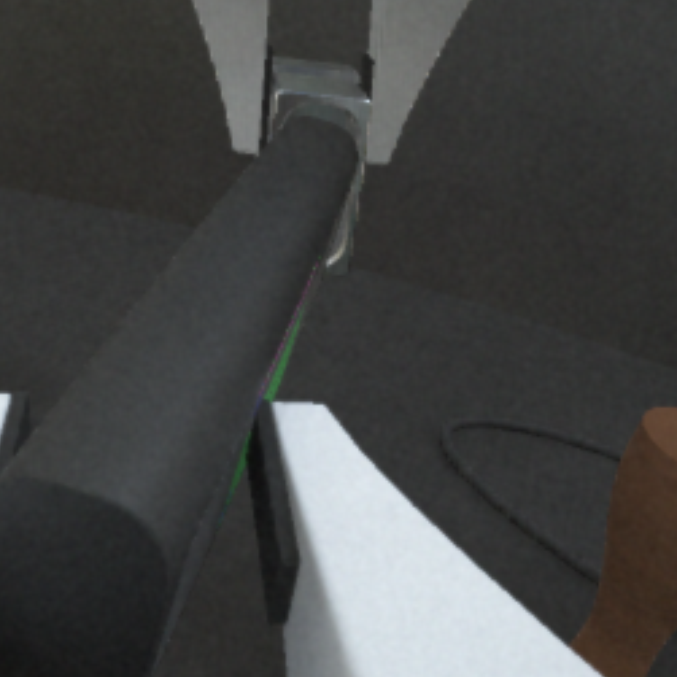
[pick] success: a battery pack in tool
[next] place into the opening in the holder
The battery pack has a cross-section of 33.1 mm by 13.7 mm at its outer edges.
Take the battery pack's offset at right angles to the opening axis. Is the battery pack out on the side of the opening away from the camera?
No
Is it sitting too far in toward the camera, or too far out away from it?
Too far in toward the camera
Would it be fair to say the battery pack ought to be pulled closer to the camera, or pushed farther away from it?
pushed
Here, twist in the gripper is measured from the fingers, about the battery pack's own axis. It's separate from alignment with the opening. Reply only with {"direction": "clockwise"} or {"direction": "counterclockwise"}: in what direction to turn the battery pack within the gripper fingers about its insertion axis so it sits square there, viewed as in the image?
{"direction": "counterclockwise"}
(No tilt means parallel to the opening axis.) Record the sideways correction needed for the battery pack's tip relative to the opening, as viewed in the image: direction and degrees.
Left, 14°
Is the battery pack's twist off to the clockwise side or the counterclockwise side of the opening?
clockwise
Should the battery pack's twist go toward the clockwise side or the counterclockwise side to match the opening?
counterclockwise
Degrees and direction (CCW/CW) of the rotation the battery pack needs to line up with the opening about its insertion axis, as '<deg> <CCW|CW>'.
8 CCW
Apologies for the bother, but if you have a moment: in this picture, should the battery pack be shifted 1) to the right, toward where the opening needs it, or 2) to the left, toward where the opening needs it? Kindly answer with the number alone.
1
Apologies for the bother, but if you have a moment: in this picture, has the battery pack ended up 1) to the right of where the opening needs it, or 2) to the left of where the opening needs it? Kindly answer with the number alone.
2
